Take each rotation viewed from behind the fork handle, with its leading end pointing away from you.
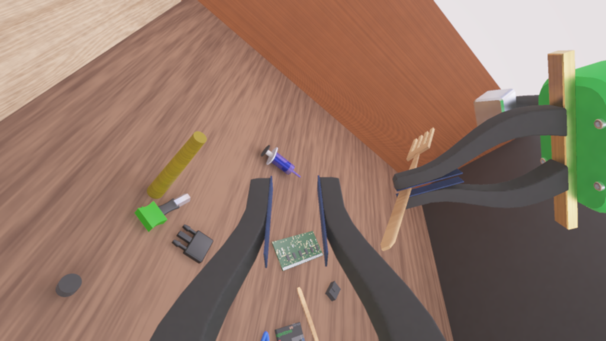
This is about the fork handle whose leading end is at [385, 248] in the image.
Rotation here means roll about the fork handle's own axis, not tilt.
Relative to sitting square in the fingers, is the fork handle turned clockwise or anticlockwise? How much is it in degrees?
Clockwise, 26°
